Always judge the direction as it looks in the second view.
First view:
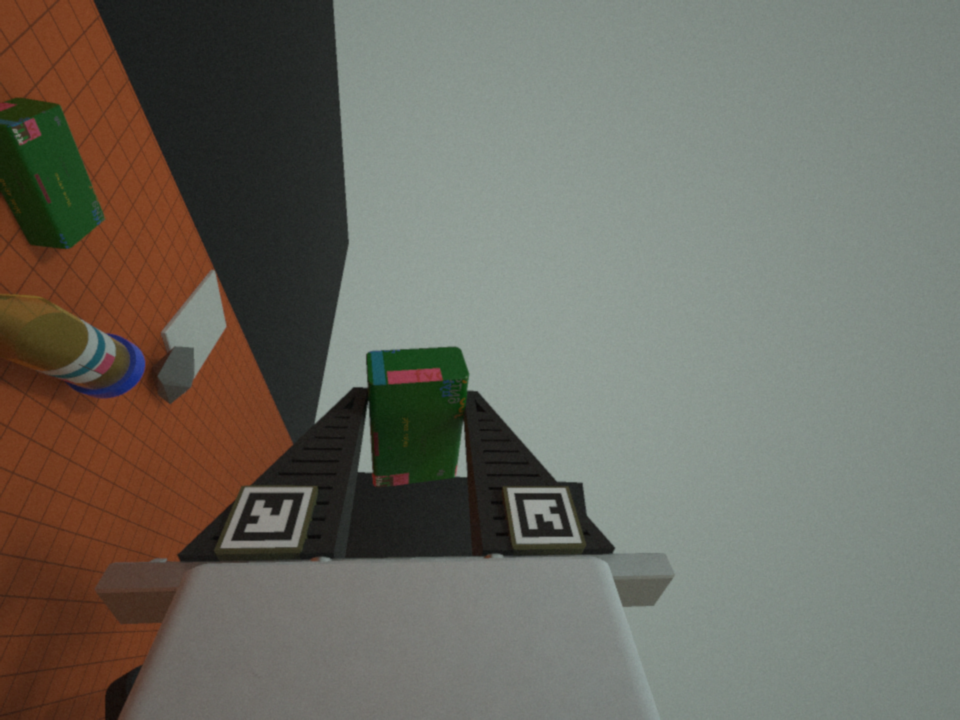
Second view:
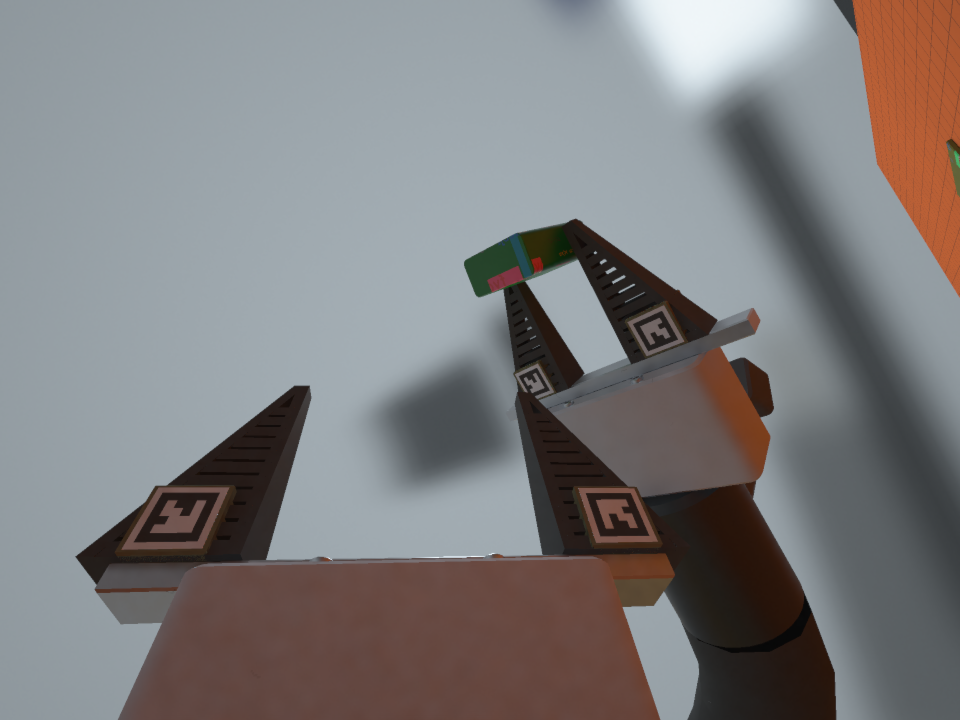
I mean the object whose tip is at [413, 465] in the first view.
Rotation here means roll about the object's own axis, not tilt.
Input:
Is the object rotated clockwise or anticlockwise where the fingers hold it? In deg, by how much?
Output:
8.7 degrees clockwise
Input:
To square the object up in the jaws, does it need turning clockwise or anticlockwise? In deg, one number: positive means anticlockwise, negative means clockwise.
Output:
8.7
